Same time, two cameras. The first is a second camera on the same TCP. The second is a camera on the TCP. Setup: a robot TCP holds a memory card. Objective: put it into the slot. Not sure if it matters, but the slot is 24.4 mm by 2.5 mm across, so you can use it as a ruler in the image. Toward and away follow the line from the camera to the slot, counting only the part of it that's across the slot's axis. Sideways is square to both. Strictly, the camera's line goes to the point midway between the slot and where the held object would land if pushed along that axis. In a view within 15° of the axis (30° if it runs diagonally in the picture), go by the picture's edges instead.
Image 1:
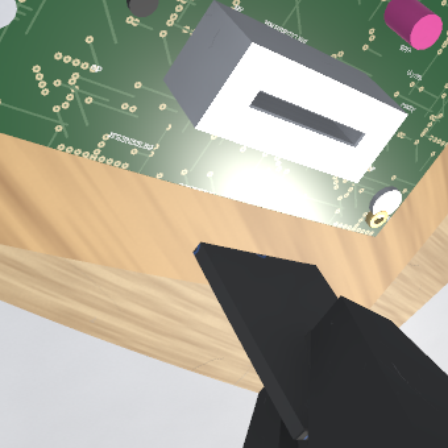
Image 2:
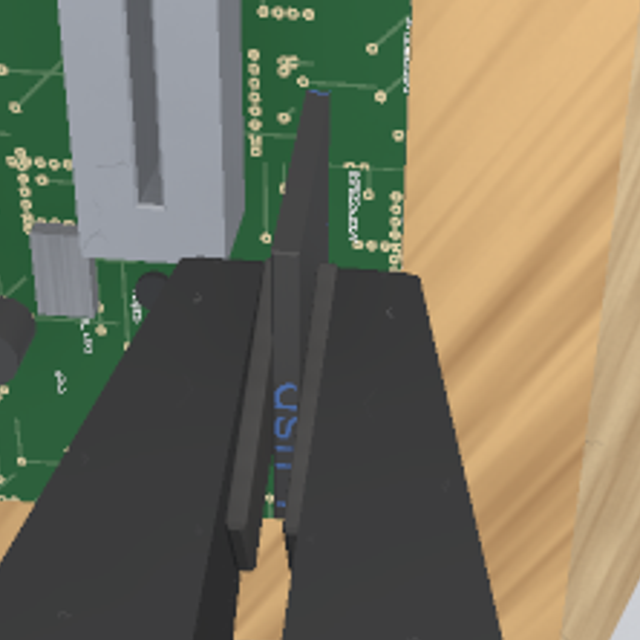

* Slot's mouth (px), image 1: [311, 121]
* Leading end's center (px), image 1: [257, 258]
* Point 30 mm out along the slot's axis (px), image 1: [419, 246]
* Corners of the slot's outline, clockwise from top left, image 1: [260, 92], [363, 134], [355, 145], [251, 105]
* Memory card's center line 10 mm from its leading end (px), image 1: [287, 307]
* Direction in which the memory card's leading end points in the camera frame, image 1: [-0.39, -0.56, 0.73]
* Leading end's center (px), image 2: [317, 213]
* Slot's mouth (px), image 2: [142, 92]
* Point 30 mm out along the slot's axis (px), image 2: [69, 229]
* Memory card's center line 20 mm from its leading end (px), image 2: [299, 317]
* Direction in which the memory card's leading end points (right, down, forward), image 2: [0.00, -0.57, 0.82]
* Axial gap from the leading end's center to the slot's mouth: 13 mm
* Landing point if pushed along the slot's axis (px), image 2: [331, 156]
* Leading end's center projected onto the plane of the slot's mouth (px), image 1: [222, 203]

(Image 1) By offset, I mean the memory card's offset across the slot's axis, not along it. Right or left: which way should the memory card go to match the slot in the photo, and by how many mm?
Right, 19 mm

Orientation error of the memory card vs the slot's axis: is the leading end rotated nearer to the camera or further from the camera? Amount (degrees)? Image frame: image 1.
1 deg nearer

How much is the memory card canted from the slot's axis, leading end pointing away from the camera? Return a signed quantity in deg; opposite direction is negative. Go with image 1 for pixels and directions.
-1

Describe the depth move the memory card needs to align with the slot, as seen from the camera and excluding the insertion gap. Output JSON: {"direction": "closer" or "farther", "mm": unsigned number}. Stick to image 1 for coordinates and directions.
{"direction": "closer", "mm": 3}

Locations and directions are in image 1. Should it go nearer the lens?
Yes

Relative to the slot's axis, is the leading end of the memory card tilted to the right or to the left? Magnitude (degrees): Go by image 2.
2 deg left

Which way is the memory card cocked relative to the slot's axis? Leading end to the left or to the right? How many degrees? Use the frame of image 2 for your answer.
2 deg left
